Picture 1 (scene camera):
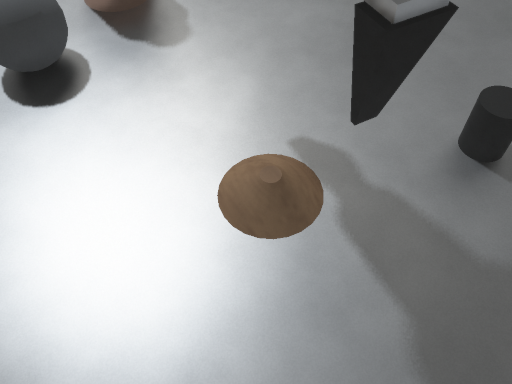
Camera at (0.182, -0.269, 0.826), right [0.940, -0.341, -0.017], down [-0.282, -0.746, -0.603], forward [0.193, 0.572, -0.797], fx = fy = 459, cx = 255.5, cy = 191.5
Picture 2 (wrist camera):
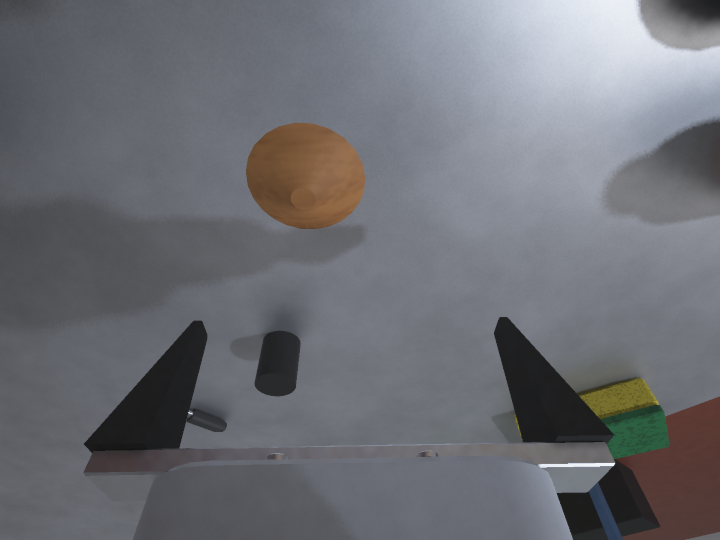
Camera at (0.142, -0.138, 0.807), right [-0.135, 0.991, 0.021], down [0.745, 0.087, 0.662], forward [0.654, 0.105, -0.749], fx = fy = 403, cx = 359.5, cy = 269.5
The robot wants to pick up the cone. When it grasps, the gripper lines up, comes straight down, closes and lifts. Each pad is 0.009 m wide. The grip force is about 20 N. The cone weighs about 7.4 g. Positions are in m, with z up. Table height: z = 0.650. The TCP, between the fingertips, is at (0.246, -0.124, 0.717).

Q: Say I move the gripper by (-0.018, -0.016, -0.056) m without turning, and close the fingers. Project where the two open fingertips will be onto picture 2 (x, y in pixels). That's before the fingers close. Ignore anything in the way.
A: (196, 191) and (438, 190)

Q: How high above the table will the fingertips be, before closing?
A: 0.011 m

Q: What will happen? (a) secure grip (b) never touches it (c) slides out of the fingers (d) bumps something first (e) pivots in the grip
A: c
